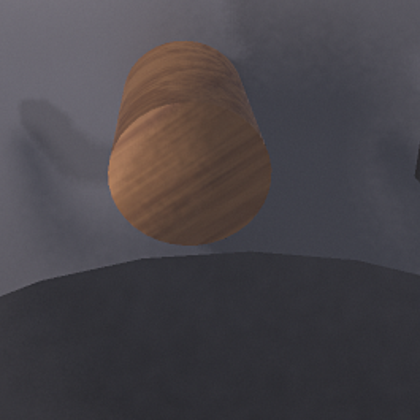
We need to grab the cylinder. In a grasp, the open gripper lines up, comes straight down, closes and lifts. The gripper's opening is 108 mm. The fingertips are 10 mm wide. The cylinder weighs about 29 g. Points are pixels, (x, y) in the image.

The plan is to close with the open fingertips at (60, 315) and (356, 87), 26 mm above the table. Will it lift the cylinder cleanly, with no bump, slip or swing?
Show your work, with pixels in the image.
Way in: clear.
The fingers overlap it by 17 mm from their tips.
They only catch its edge, so the first finger pushes it aside.
Answer: No.
